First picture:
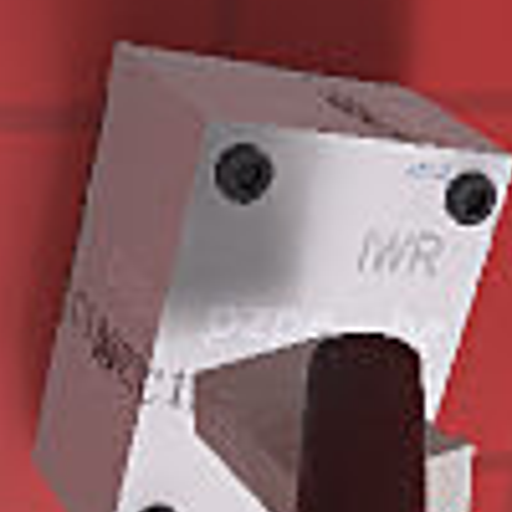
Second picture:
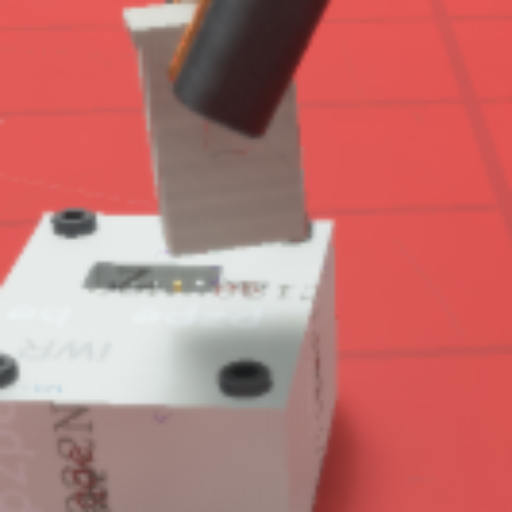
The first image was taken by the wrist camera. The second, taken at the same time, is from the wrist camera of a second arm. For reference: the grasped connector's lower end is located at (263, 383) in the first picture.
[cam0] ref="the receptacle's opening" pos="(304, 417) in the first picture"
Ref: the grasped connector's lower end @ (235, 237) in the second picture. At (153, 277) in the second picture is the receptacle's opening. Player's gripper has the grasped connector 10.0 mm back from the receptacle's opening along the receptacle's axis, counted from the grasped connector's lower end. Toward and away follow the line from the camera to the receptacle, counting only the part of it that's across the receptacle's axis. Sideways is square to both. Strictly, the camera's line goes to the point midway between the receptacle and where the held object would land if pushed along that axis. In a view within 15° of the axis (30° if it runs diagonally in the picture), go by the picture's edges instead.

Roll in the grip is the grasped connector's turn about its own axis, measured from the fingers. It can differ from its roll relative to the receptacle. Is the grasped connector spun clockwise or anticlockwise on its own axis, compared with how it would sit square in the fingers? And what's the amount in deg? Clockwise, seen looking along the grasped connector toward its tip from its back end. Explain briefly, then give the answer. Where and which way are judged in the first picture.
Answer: Across its tip, its midline runs from (191, 404) to (331, 362)
Square in the fingers, that would run from (191, 401) to (331, 365)
So it's rolled about 2° anticlockwise
Answer: 2 degrees anticlockwise

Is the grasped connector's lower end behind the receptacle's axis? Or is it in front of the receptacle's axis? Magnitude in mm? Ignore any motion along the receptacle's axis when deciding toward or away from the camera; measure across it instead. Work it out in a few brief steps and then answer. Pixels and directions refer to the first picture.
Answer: The first picture: tip at (263, 383), receptacle at (304, 417)
The second picture: tip at (235, 237), receptacle at (153, 277)
Let g be the gap along the axis, d the offset away from the first picture's camera, and s the offset to the right in the first picture
s ≈ -0.7 mm
In the first picture it looks -6.0 mm out along the axis: 0.64 g + 0.77 d = -6.0
In the second picture it looks 4.4 mm out along the axis: 0.92 g + 0.31 d - 0.26 s = 4.4
Solving: g = 10.0 mm, d = -16.1 mm
Answer: 16.1 mm in front

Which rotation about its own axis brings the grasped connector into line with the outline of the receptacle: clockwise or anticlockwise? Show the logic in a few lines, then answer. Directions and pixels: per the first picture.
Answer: Across its tip, its midline runs from (191, 404) to (331, 362)
Matched to the receptacle, that would run from (194, 382) to (328, 383)
So it's rolled about 18° anticlockwise
Answer: clockwise

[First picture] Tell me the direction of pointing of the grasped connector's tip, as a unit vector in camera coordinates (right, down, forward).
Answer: [-0.51, -0.51, 0.69]

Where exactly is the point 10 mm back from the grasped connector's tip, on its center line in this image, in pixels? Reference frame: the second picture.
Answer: (226, 160)

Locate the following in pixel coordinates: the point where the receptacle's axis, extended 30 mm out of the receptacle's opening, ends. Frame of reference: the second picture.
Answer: (131, 52)

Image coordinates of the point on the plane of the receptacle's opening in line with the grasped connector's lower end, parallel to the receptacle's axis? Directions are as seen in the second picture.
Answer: (239, 309)

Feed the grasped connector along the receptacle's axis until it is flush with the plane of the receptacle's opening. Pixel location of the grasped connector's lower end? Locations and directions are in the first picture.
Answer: (227, 345)
